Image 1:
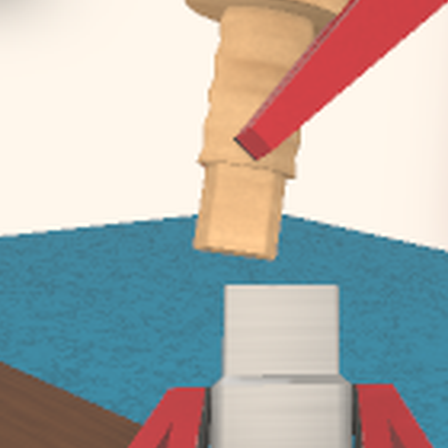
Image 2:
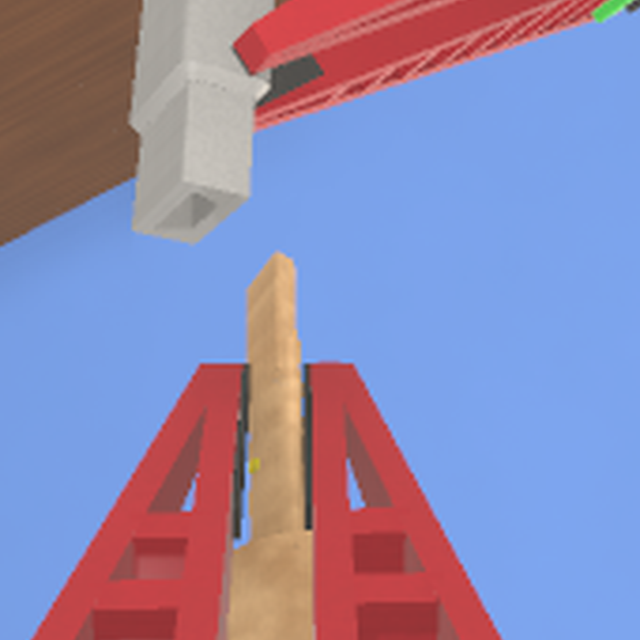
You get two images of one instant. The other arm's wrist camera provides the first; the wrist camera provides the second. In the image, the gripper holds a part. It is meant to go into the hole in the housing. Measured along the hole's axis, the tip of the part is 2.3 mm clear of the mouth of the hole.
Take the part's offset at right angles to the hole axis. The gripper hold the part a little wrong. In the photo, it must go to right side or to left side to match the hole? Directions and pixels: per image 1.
Right side
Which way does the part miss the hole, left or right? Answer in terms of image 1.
left
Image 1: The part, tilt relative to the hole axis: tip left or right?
left
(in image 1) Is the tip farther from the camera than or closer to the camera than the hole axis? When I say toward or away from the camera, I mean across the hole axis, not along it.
closer
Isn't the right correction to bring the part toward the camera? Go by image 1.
No
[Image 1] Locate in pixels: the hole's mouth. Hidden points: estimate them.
[281, 290]
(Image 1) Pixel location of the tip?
[234, 252]
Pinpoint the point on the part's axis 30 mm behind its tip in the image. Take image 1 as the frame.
[266, 37]
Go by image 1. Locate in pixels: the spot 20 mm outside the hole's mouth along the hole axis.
[281, 153]
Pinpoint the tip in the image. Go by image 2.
[272, 272]
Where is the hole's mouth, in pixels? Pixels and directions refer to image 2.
[188, 214]
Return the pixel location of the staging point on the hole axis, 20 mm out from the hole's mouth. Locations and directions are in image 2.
[173, 394]
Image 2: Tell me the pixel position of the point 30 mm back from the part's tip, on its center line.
[277, 531]
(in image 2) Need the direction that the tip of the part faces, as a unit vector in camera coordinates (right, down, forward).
[-0.08, -0.83, 0.55]
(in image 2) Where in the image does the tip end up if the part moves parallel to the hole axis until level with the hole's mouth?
[273, 254]
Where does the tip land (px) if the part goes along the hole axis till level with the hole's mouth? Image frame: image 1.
[234, 270]
